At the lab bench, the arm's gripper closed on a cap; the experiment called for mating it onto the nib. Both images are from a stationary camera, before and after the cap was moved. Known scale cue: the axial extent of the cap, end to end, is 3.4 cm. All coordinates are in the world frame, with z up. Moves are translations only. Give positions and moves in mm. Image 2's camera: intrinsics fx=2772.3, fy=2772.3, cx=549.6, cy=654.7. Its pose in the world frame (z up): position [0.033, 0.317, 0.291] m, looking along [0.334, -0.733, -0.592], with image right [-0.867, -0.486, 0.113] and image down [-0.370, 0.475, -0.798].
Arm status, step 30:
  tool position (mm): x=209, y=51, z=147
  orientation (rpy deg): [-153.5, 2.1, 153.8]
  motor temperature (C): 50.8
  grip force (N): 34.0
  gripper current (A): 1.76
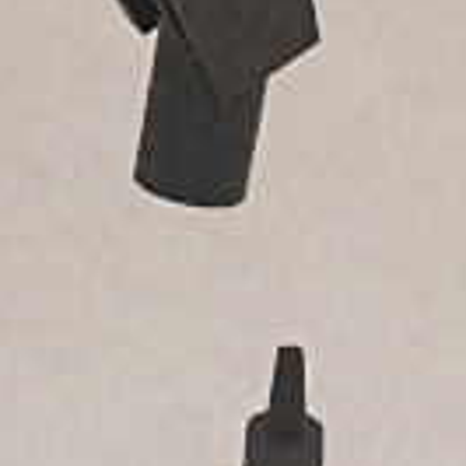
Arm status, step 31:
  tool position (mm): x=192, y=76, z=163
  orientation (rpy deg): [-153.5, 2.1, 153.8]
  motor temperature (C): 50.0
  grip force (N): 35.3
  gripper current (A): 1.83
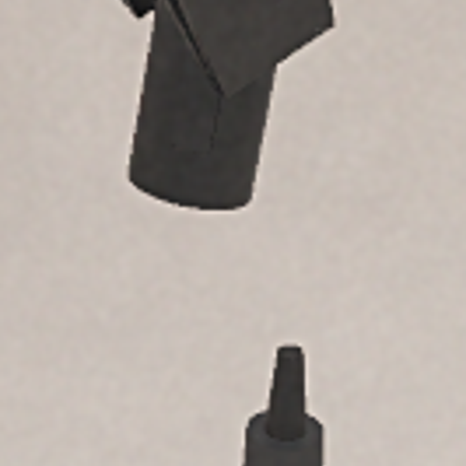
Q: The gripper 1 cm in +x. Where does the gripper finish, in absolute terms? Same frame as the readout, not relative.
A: x=202, y=76, z=163

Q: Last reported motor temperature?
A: 50.0 C

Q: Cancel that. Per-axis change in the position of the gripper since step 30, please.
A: x=-17, y=25, z=16
